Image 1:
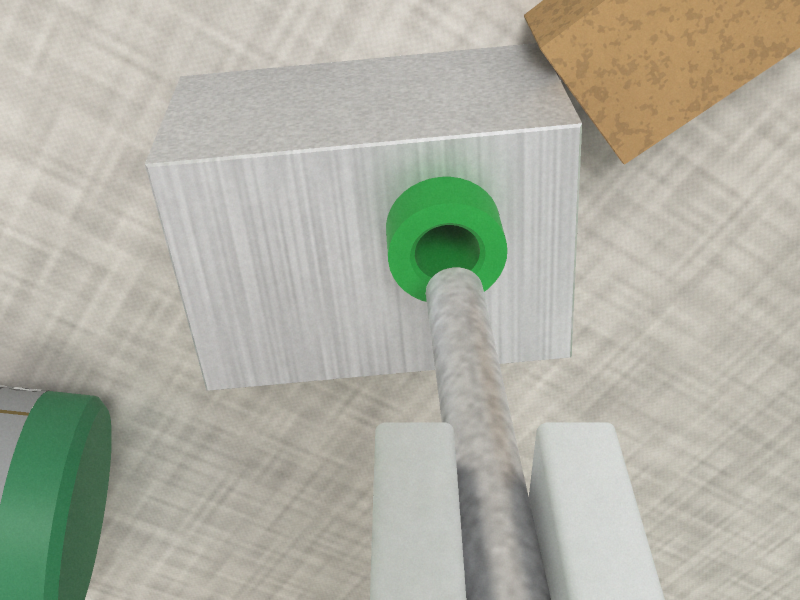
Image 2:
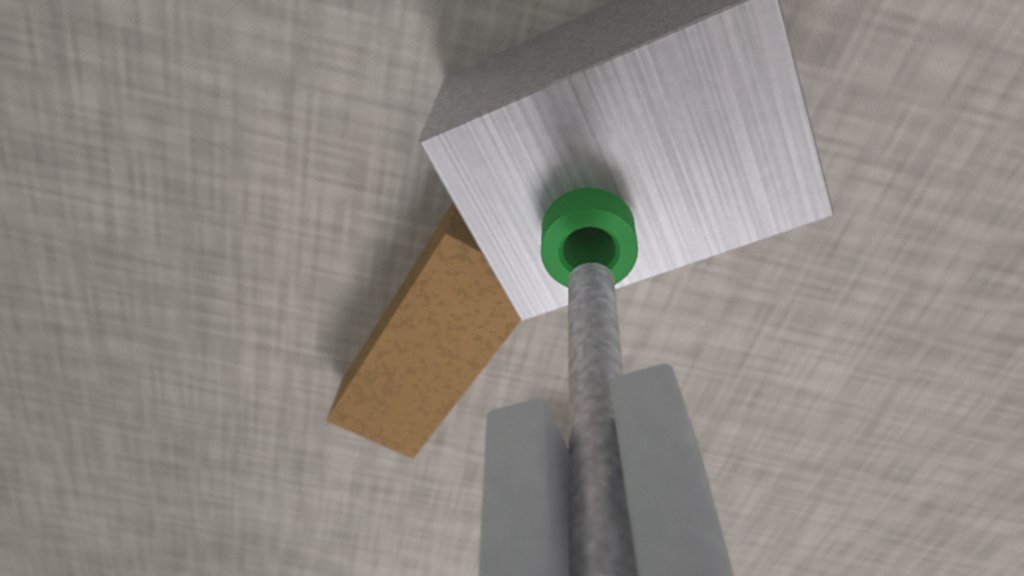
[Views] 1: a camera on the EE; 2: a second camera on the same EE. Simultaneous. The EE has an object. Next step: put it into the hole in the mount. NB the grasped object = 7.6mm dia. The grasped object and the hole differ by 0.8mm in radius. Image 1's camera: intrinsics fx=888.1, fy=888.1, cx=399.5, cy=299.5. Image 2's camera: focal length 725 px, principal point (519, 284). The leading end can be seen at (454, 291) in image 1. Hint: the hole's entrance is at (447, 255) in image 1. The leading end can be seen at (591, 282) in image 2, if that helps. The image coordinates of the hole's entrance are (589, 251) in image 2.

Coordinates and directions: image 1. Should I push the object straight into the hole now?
Yes. It's lined up and straight, so slide it straight in.
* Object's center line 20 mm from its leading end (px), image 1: (471, 391)
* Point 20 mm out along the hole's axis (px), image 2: (592, 322)
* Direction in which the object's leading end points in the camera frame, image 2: [0.05, -0.57, 0.82]
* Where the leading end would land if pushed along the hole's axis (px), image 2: (589, 252)
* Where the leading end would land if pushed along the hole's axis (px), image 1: (447, 254)
